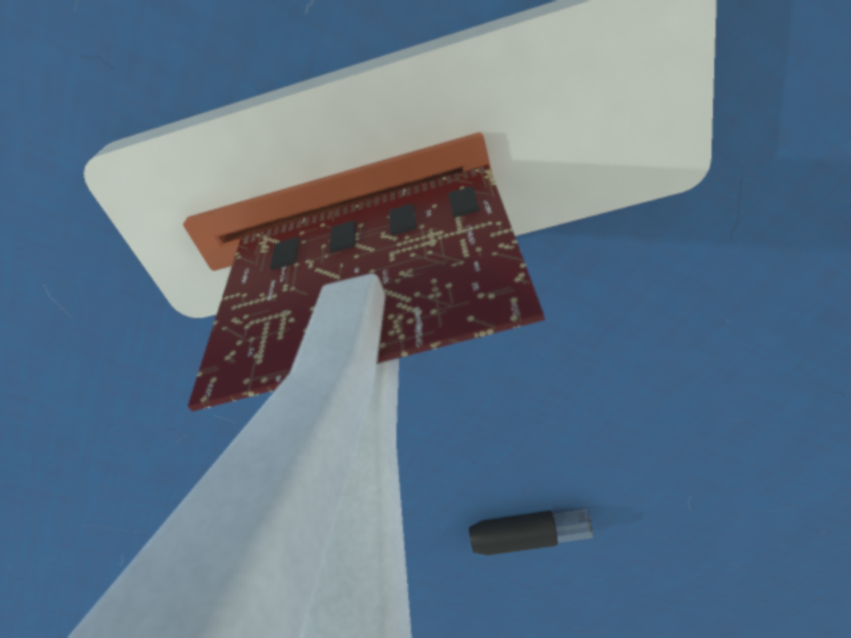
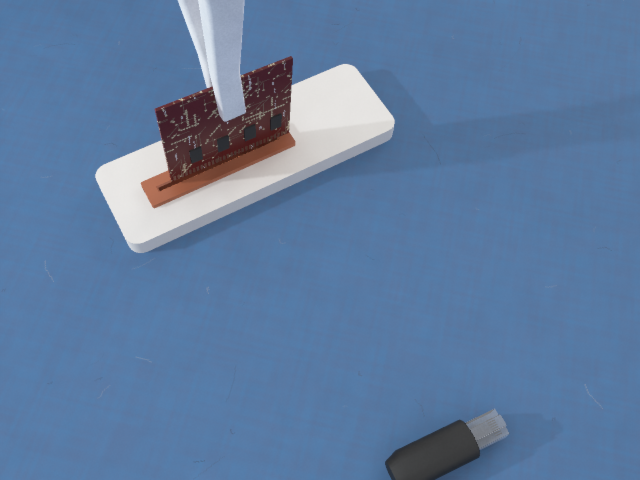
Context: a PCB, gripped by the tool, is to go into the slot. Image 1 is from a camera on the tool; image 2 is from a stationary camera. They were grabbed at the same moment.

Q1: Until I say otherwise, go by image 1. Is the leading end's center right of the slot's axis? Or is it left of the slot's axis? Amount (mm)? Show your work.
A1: Leading end at (362, 203), slot at (338, 208)
Gap along the axis ≈ 1.1 mm
Pushed straight in, it lands at (362, 201)
Its miss has a component of 23.3 px right
Scale that way ≈ 4.09 px/mm
Offset = 23.3 / 4.09 = 5.7 mm
So: 5.7 mm right

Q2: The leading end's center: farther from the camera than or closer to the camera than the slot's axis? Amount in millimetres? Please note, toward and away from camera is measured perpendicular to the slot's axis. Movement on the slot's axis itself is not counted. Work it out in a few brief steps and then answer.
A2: Image 1: leading end at (362, 203), slot at (338, 208)
Image 2: leading end at (231, 155), slot at (219, 162)
Let g be the gap along the axis, d the offset away from image 1's camera, and s the offset to the right in image 1
s ≈ 5.7 mm
In image 1 it looks -2.3 mm out along the axis: 0.46 g + 0.89 d - 0.04 s = -2.3
In image 2 it looks 2.1 mm out along the axis: 0.58 g - 0.8 d - 0.17 s = 2.1
Solving: g = 1.2 mm, d = -3.0 mm
So: 3.0 mm closer

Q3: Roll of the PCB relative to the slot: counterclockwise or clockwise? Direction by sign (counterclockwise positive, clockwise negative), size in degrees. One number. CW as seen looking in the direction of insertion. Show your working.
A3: Across its leading end, its midline runs from (246, 238) to (484, 167)
Matched to the slot, that would run from (246, 238) to (484, 167)
So it's rolled about 0°
So: 0

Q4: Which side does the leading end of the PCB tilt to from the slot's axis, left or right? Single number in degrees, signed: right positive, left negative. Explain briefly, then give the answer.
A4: Leading end at (362, 203)
20 mm back along its center line: (361, 248)
If it were straight, that would be at (357, 245)
The difference has a component of 5.0 px right
At about 4.63 px/mm, that's 5.0 / 4.63 = 1.1 mm
Its rear end leans asin(1.1 / 20) = 3° that way, so its leading end points left
So: -3

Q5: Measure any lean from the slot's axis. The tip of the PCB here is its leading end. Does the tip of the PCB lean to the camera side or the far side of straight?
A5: It leans to the camera side, by 2°.
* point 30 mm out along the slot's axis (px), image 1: (325, 274)
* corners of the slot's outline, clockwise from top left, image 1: (220, 237), (460, 169), (462, 177), (224, 244)
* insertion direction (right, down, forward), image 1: [-0.04, -0.62, 0.79]
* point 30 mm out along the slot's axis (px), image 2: (212, 124)
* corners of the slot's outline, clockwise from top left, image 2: (159, 186), (275, 135), (277, 138), (160, 189)
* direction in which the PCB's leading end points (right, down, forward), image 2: [-0.07, 0.44, 0.90]
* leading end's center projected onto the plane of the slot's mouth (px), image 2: (231, 157)

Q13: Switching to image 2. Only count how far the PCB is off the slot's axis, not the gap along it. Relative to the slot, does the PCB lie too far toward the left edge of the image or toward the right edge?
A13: It lies too far toward the right edge.

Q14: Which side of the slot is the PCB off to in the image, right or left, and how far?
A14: Right, 6.2 mm

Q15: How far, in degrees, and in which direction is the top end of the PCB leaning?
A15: 3° to the right

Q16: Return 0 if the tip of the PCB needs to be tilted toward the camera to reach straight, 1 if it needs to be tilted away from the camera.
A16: 0

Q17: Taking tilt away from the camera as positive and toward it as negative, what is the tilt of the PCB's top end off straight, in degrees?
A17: -3°
